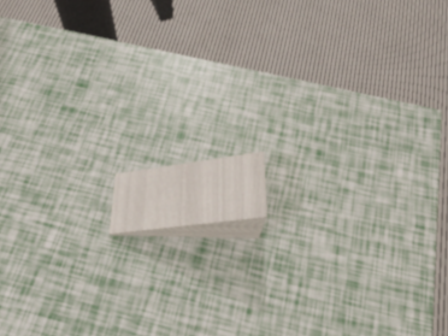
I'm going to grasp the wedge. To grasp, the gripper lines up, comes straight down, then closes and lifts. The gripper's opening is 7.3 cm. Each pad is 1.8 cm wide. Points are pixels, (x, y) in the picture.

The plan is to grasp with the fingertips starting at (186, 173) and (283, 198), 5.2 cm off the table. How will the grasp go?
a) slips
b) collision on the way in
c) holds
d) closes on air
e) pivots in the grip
d
